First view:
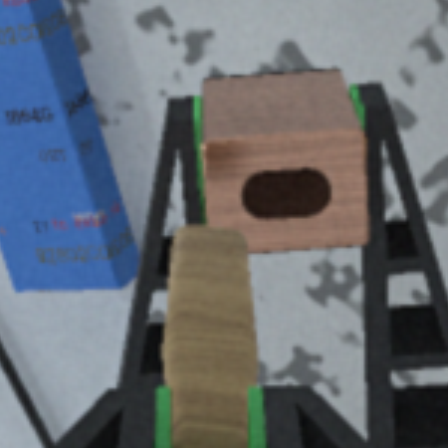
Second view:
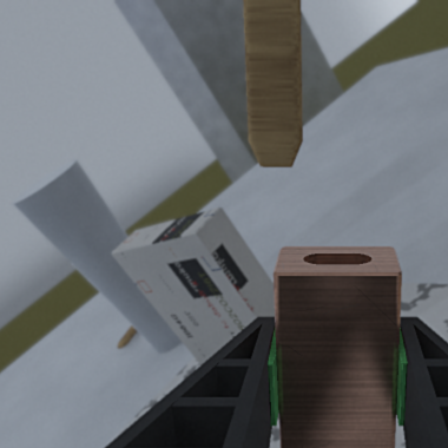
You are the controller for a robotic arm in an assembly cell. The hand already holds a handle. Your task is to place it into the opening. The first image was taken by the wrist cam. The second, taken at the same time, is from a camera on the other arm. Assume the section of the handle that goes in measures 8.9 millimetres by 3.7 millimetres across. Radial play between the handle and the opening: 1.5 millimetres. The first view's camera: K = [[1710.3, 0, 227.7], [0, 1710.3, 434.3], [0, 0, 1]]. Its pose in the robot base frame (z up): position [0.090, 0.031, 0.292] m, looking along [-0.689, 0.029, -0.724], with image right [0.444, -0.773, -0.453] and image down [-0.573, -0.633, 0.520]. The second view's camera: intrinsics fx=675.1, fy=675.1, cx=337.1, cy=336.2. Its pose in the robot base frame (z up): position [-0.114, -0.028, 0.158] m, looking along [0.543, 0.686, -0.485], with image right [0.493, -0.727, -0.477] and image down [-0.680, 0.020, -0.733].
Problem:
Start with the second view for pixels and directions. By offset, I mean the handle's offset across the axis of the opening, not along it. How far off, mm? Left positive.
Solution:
10.0 mm
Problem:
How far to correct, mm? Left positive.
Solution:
-10.0 mm
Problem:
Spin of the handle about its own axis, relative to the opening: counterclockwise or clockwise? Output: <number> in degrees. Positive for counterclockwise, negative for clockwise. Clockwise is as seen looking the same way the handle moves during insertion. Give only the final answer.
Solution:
-10
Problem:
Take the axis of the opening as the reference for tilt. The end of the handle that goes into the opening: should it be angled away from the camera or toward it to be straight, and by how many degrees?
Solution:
Away from the camera, 5°
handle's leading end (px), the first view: [210, 235]
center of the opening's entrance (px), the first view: [286, 194]
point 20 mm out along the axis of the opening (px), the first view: [293, 240]
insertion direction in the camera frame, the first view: [-0.01, -0.40, 0.91]
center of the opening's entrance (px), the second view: [337, 258]
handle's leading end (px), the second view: [276, 166]
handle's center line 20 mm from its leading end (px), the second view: [272, 32]
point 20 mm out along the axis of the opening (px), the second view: [337, 138]
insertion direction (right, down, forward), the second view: [0.00, 0.92, 0.40]
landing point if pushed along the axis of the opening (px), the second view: [279, 258]
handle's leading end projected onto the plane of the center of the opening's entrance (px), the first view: [209, 199]
